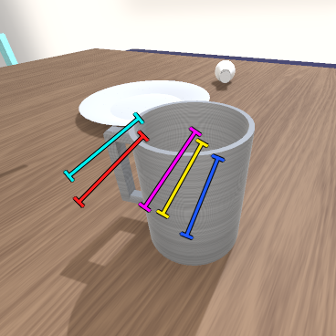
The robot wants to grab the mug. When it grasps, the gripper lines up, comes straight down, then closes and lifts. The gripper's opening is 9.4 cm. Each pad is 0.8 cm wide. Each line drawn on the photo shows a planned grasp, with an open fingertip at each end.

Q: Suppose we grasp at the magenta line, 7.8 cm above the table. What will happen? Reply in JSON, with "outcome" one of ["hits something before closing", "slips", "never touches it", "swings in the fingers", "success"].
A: {"outcome": "hits something before closing"}
